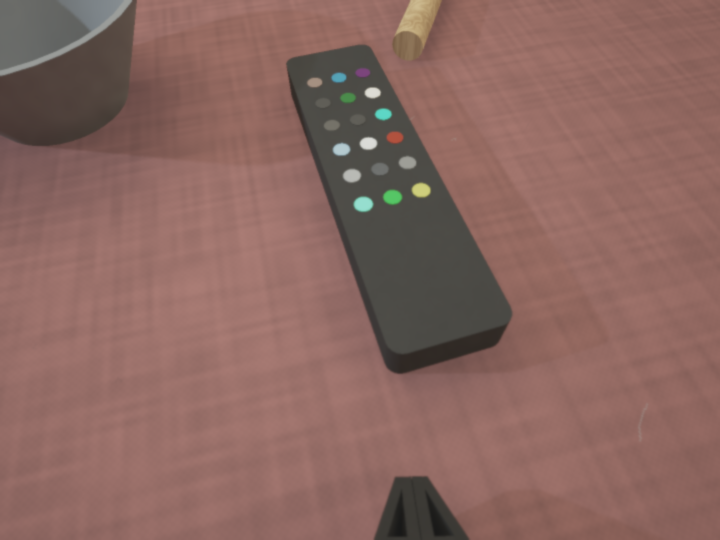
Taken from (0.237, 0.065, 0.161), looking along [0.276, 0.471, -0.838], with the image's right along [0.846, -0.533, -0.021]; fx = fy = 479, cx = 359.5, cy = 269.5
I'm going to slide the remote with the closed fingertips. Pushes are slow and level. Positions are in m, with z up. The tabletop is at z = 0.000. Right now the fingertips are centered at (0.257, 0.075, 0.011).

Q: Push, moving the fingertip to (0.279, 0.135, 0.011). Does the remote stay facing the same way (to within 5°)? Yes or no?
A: Yes

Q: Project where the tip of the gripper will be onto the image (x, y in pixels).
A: (363, 305)
